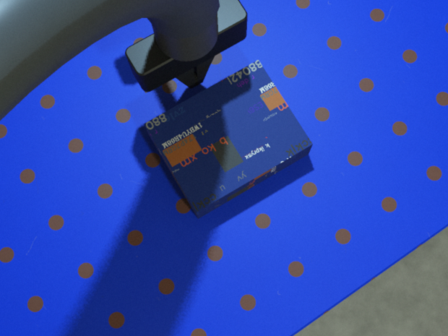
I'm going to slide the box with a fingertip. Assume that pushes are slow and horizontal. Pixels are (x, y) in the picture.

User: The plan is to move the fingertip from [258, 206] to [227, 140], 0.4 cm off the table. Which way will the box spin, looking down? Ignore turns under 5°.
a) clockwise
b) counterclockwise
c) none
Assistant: c
